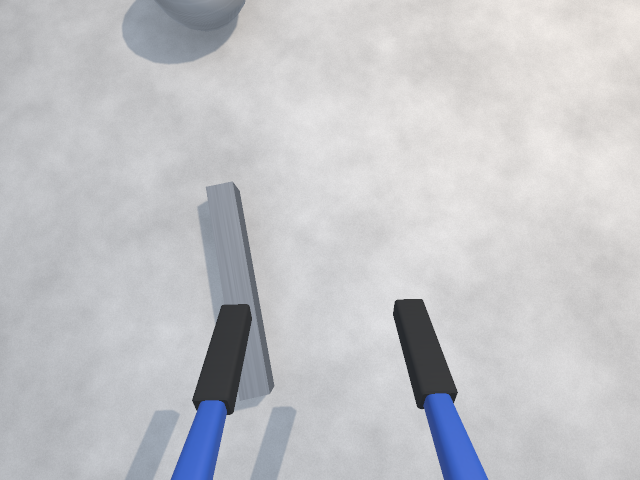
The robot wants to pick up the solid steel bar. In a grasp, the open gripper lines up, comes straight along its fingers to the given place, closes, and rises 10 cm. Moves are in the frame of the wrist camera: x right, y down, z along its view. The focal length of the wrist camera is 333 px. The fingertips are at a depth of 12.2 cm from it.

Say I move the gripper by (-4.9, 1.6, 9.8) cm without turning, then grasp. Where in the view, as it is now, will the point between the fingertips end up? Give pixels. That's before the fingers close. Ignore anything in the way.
(247, 302)

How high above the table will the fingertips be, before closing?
0.4 cm

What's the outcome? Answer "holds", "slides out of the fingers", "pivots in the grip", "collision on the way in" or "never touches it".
holds
